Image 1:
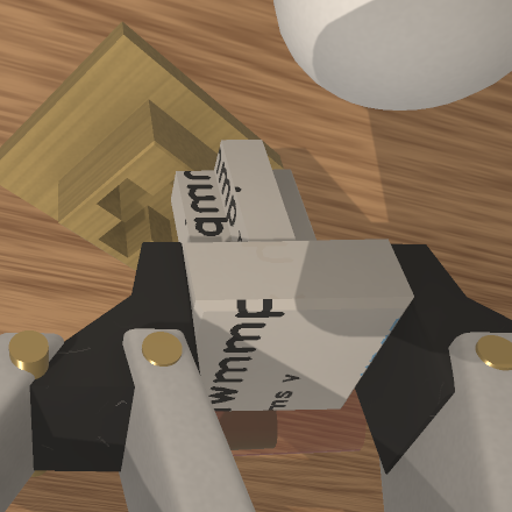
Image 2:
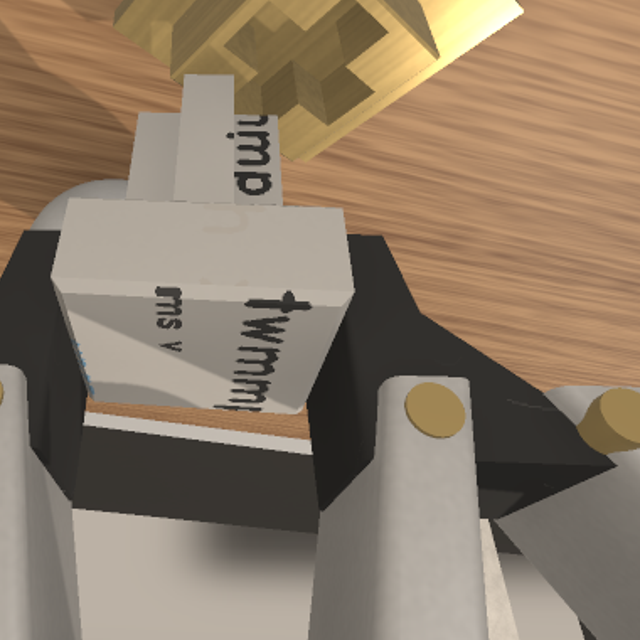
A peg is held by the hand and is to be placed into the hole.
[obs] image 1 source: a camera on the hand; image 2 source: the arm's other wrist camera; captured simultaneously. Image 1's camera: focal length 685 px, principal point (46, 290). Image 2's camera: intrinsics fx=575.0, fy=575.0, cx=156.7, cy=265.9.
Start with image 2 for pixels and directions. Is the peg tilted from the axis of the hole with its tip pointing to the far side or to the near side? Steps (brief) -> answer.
Tip at (206, 132)
30 mm back along its center line: (198, 308)
If it were straight, that would be at (207, 312)
The difference has a component of 4.2 px to the near side
At about 4.47 px/mm, that's 4.2 / 4.47 = 0.9 mm
Its rear end leans asin(0.9 / 30) = 2° that way, so its tip points to the far side
Answer: Far side
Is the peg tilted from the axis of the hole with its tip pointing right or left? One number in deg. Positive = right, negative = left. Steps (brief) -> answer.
Tip at (206, 132)
30 mm back along its center line: (198, 308)
If it were straight, that would be at (207, 312)
The difference has a component of 7.9 px left
At about 8.66 px/mm, that's 7.9 / 8.66 = 0.9 mm
Its rear end leans asin(0.9 / 30) = 2° that way, so its tip points right
Answer: 2
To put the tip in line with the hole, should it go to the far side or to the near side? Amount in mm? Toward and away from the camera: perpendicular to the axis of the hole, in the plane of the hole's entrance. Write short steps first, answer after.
Image 2: tip at (206, 132), hole at (301, 69)
Image 1: tip at (229, 184), hole at (152, 218)
Let g be the gap along the axis, d the offset away from image 2's camera, and s the offset to the right in image 2
s ≈ -13.4 mm
In image 2 it looks 5.4 mm out along the axis: 0.62 g + 0.78 d + 0.1 s = 5.4
In image 1 it looks -4.0 mm out along the axis: 0.69 g - 0.72 d - 0.03 s = -4.0
Solving: g = 1.4 mm, d = 7.5 mm
Answer: 7.5 mm to the near side
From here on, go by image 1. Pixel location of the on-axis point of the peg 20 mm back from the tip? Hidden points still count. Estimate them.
(253, 272)
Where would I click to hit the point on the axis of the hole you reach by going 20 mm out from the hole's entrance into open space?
(162, 302)
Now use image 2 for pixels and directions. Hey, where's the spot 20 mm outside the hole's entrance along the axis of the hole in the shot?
(318, 182)
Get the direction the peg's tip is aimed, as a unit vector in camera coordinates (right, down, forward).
[0.08, -0.81, 0.58]
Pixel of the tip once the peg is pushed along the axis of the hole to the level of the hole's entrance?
(206, 125)
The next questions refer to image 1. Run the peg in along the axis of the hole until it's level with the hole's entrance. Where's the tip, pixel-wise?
(228, 179)
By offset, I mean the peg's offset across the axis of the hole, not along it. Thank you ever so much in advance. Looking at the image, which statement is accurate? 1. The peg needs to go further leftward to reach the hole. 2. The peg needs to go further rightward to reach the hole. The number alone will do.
1
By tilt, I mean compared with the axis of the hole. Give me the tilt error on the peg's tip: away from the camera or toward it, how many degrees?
Toward the camera, 2°
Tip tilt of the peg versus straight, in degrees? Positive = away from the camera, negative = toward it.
-2°
